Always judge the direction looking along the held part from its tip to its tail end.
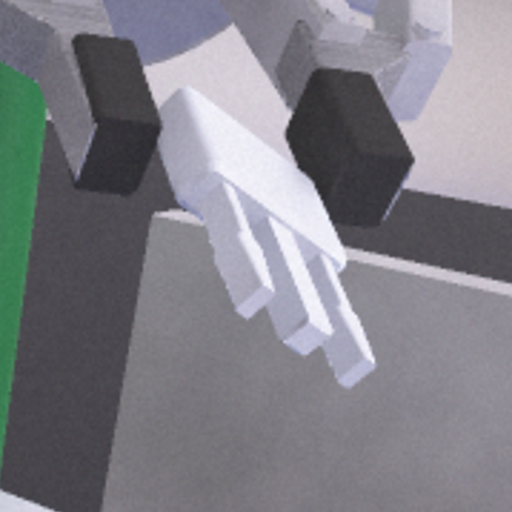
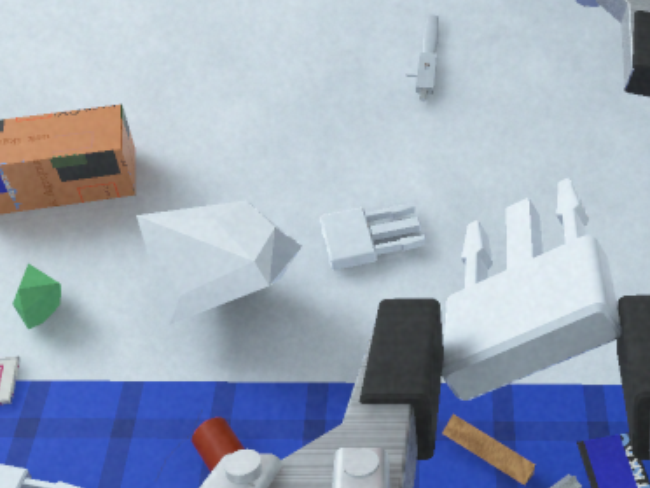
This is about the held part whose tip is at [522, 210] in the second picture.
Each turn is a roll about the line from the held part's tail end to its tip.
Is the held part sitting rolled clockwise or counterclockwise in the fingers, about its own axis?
clockwise
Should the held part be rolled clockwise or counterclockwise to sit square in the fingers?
counterclockwise
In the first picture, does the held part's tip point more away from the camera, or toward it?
toward
